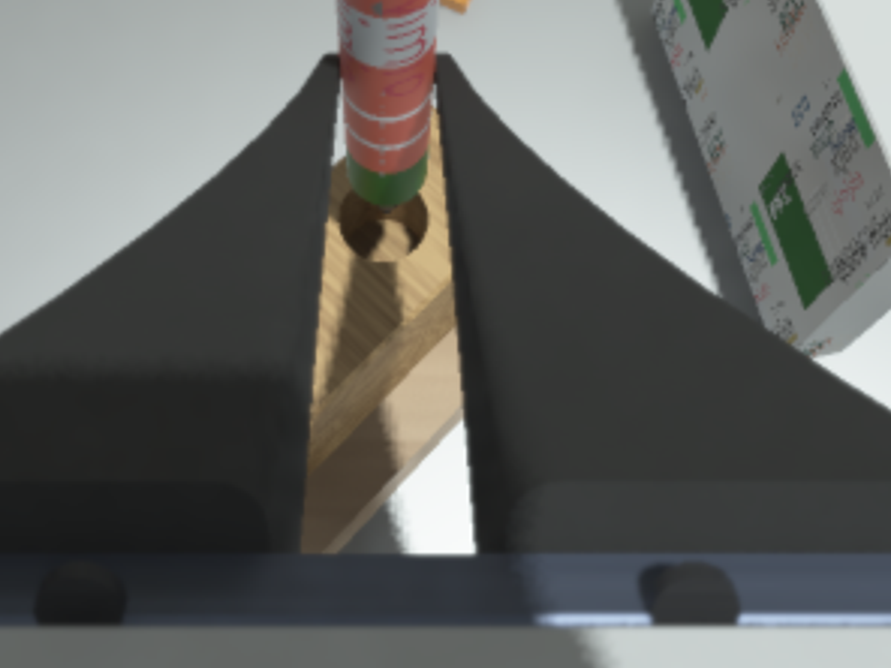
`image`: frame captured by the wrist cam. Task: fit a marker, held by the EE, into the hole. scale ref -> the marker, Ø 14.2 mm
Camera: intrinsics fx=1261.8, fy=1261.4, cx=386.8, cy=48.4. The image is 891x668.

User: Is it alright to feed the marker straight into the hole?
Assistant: Yes. It's lined up and straight, so push it straight in.
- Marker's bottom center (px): [387, 210]
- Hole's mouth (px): [383, 218]
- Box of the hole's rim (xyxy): [338, 176, 428, 261]
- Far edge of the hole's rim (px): [383, 176]
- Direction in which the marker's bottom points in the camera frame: [0.00, 0.49, 0.87]
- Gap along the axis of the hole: 0.0034 m
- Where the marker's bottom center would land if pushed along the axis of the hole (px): [387, 217]
